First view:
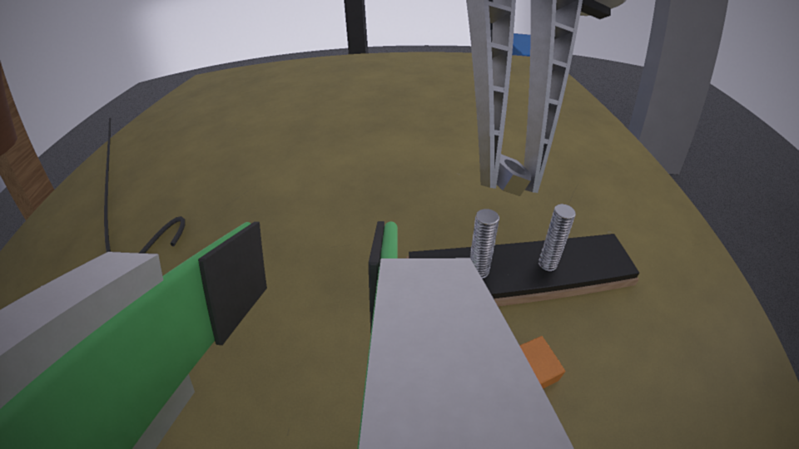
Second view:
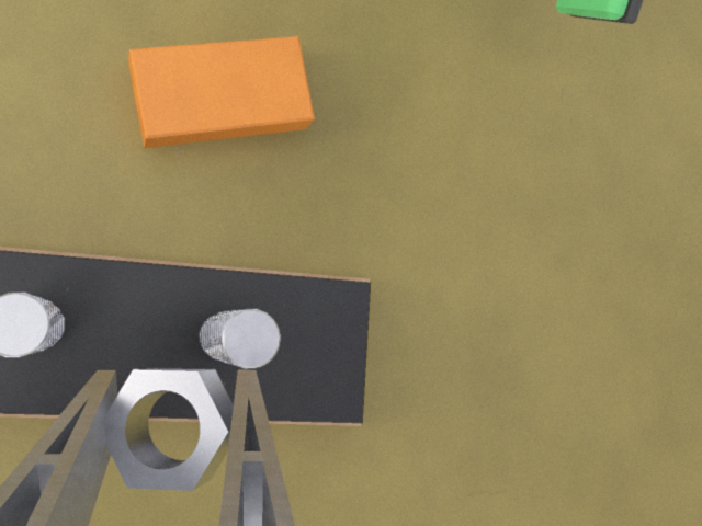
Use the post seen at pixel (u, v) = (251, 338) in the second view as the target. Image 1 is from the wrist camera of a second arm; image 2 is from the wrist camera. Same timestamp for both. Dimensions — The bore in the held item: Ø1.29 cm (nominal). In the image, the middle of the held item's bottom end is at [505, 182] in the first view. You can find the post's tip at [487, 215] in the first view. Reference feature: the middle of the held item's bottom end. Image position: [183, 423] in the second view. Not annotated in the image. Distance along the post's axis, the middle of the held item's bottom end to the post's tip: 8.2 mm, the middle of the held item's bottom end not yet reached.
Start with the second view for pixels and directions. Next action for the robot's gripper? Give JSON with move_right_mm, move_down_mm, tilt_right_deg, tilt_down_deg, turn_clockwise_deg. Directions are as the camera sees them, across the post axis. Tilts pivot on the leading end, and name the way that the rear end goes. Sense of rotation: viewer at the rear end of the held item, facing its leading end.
{"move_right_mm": 13.6, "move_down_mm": -14.8, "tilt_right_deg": 24, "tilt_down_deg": 2, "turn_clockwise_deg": 0}
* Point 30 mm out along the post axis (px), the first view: [495, 162]
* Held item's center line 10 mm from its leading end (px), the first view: [515, 167]
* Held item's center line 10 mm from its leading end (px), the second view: [162, 429]
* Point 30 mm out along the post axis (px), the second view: [284, 341]
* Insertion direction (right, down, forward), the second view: [-0.30, 0.08, 0.95]
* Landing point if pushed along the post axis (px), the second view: [179, 417]
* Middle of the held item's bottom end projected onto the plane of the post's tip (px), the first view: [503, 195]
